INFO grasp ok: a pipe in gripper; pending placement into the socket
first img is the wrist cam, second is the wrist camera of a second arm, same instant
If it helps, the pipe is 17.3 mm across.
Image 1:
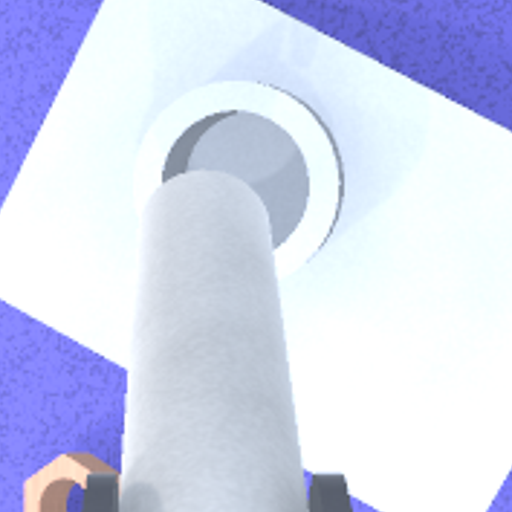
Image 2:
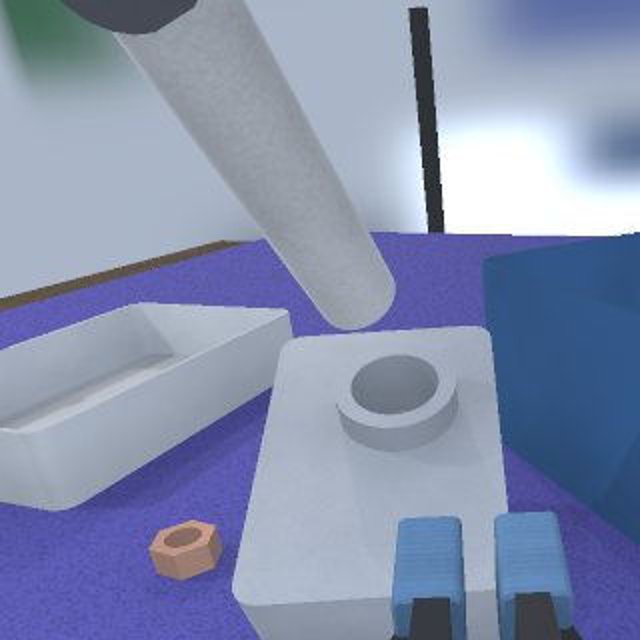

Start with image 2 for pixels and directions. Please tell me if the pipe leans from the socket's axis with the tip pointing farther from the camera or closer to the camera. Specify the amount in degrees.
16° farther

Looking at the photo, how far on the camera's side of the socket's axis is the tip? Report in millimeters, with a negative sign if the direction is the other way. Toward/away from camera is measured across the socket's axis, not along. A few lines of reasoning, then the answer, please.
Tip at [357, 295], socket at [394, 383]
Gap along the axis ≈ 28.2 mm
Pushed straight in, it lands at [377, 391]
Its miss has a component of 4.9 px closer to the camera
Scale that way ≈ 2.68 px/mm
Offset = 4.9 / 2.68 = 1.8 mm
Answer: 1.8

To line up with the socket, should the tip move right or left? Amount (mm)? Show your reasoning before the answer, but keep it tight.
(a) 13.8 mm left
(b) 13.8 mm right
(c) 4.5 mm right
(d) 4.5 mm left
Tip at [357, 295], socket at [394, 383]
Gap along the axis ≈ 28.2 mm
Pushed straight in, it lands at [377, 391]
Its miss has a component of 18.2 px left
Scale that way ≈ 4.01 px/mm
Offset = 18.2 / 4.01 = 4.5 mm
Answer: c

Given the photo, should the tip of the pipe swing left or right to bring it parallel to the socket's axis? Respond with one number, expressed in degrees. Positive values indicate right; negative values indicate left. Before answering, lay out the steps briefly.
Tip at [357, 295]
50 mm back along its center line: [232, 97]
If it were straight, that would be at [302, 34]
The difference has a component of 78.5 px left
At about 6.5 px/mm, that's 78.5 / 6.5 = 12.1 mm
Its tail end leans asin(12.1 / 50) = 14° that way, so its tip points right
Answer: -14

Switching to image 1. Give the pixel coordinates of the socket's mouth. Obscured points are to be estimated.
[234, 185]

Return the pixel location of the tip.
[204, 232]

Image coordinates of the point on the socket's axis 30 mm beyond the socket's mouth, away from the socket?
[199, 195]

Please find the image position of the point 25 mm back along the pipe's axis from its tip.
[206, 313]

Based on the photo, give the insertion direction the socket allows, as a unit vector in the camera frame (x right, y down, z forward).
[0.19, -0.11, 0.98]

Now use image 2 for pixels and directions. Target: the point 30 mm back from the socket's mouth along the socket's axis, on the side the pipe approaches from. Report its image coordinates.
[376, 280]

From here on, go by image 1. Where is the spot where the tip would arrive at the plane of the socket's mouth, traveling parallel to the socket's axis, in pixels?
[236, 218]
